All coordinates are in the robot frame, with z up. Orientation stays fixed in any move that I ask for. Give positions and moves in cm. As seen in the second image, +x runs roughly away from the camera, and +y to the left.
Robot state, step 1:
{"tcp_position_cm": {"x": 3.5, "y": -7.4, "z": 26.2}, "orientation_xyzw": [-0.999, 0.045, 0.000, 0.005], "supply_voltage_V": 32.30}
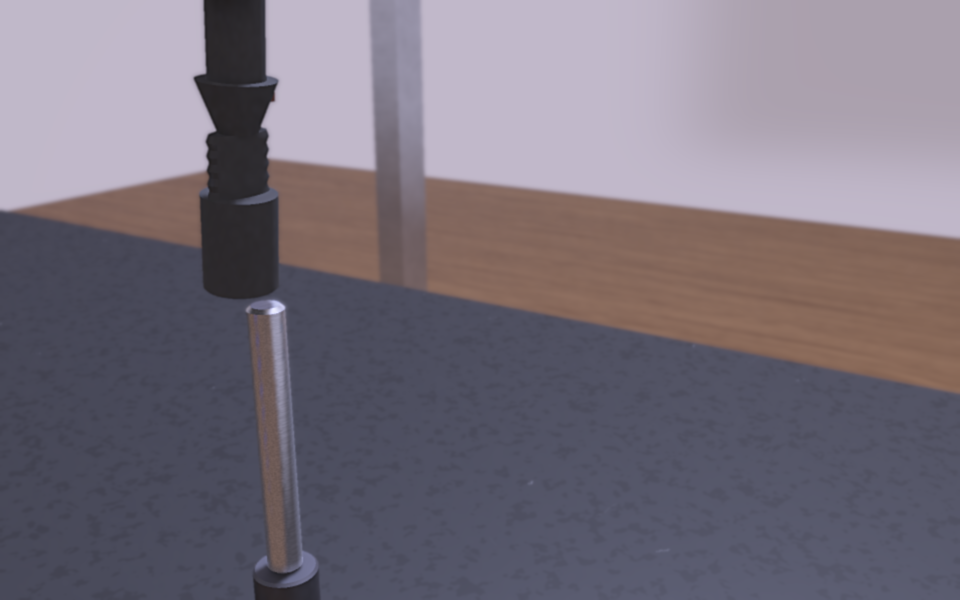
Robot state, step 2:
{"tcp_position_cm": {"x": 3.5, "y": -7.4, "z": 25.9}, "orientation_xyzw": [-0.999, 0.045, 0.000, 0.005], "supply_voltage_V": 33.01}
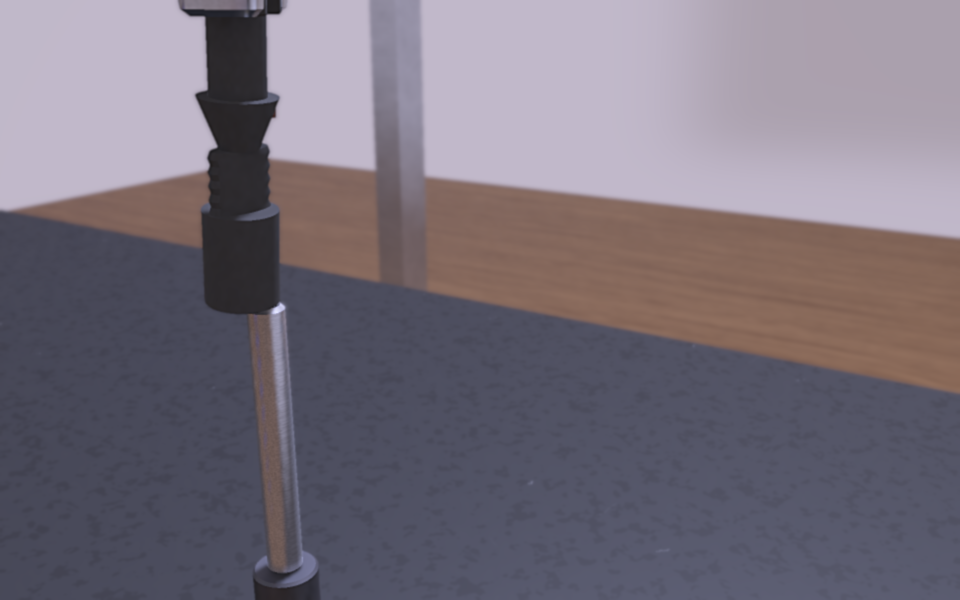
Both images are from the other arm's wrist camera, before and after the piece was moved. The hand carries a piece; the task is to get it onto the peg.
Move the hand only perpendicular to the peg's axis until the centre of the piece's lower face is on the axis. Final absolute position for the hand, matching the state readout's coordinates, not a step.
{"x": 3.4, "y": -7.8, "z": 25.9}
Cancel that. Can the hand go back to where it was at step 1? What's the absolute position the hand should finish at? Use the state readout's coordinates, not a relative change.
{"x": 3.5, "y": -7.4, "z": 26.2}
